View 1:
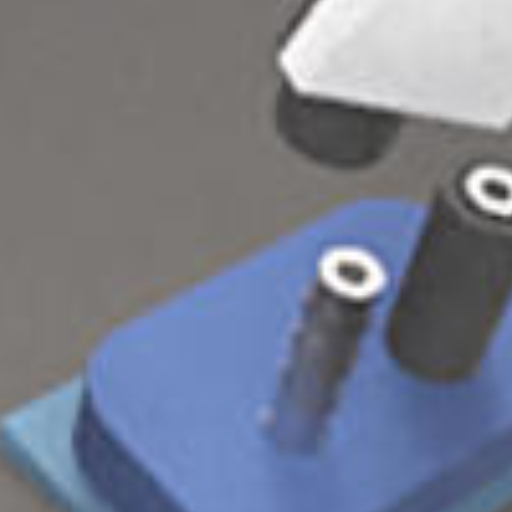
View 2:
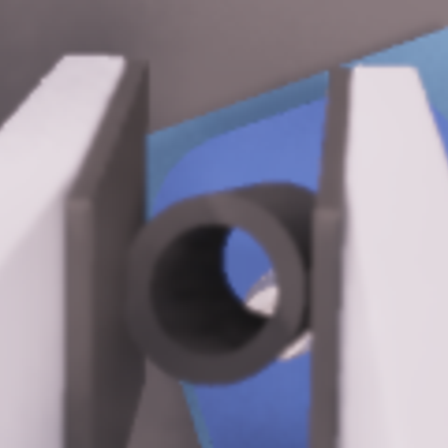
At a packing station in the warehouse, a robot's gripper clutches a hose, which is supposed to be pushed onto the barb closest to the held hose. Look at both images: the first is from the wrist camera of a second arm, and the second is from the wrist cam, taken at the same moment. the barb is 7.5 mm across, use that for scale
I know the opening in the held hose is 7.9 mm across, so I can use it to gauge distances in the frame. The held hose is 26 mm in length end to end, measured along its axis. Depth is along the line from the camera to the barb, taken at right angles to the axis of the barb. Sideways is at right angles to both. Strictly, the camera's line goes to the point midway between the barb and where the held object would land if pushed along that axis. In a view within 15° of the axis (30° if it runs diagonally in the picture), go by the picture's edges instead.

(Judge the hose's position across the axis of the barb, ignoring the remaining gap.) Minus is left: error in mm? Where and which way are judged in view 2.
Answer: 2 mm
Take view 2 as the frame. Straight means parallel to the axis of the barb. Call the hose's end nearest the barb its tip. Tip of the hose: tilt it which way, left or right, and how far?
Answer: 4.3° to the left
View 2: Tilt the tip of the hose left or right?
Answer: Left
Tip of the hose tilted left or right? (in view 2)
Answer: Right
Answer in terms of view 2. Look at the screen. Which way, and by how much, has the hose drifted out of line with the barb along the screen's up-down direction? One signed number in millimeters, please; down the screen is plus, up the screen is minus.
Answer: -7 mm
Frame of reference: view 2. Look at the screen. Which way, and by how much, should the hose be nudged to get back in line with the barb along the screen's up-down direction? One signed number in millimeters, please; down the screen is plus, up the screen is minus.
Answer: +7 mm
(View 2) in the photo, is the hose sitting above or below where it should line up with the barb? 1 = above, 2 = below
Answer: 1
